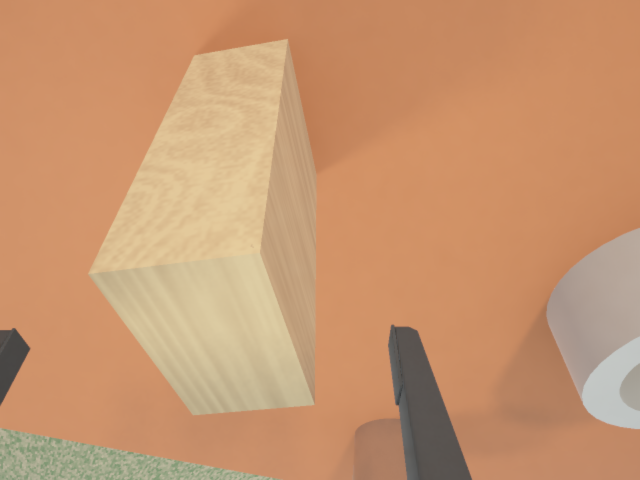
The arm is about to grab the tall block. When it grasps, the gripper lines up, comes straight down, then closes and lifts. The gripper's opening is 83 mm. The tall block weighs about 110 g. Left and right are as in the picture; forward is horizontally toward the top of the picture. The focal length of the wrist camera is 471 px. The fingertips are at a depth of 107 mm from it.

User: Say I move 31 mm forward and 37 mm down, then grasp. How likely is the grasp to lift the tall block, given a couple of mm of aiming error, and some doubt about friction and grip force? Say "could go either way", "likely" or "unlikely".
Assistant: could go either way
